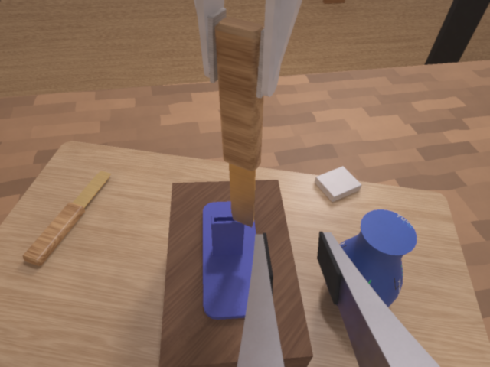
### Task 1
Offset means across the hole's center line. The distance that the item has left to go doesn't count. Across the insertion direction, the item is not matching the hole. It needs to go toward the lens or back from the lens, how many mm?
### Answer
Back from the lens, 4.2 mm.

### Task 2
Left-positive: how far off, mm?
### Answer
-10.4 mm

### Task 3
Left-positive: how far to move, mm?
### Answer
10.4 mm

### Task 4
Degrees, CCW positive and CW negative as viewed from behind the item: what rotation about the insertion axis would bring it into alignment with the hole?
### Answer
32°

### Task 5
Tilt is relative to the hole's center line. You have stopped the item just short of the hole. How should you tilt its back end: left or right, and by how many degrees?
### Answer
Right, 3°
